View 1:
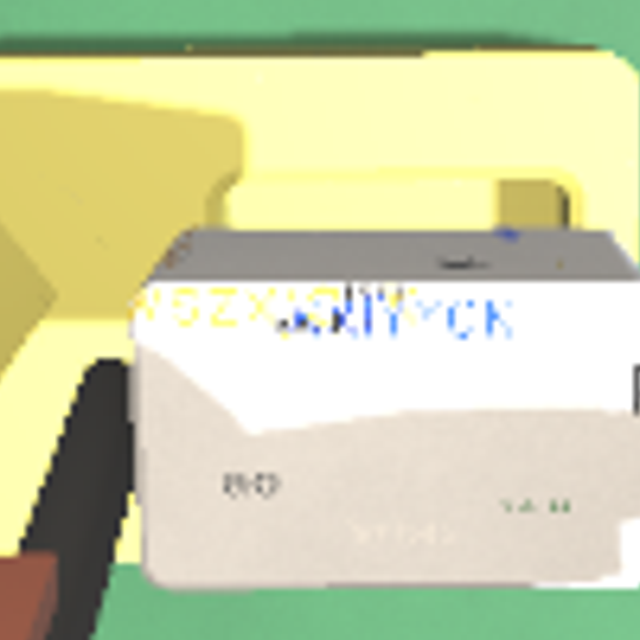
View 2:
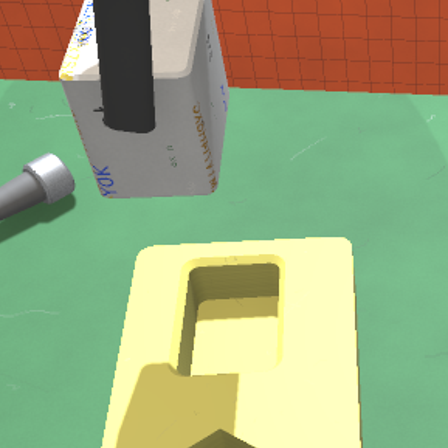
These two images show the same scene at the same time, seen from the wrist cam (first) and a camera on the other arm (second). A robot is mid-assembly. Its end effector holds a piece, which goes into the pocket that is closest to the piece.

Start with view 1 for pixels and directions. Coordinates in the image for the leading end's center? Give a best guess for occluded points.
(398, 357)

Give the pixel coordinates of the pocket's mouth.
(397, 289)

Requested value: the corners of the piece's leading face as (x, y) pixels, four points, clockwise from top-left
(179, 233), (614, 233), (608, 477), (187, 479)

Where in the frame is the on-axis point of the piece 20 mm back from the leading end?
(398, 407)

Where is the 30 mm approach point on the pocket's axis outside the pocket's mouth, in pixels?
(397, 337)

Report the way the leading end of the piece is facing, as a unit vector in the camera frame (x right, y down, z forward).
[-0.03, -0.24, 0.97]

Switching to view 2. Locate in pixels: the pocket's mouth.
(229, 311)

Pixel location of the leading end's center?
(169, 142)

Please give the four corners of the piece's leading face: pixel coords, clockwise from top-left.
(129, 95), (227, 93), (214, 194), (103, 199)

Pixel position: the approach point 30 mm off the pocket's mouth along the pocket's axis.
(210, 234)

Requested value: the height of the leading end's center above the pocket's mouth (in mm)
59.6

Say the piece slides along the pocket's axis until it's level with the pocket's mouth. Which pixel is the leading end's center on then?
(214, 312)

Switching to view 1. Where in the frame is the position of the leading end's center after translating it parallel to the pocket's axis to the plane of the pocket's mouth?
(397, 257)

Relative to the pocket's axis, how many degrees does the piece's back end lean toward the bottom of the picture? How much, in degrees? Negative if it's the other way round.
0

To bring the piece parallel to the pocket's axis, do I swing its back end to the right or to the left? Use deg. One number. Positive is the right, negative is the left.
0

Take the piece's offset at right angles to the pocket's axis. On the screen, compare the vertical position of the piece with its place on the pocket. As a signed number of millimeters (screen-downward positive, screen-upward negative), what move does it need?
+4.4 mm
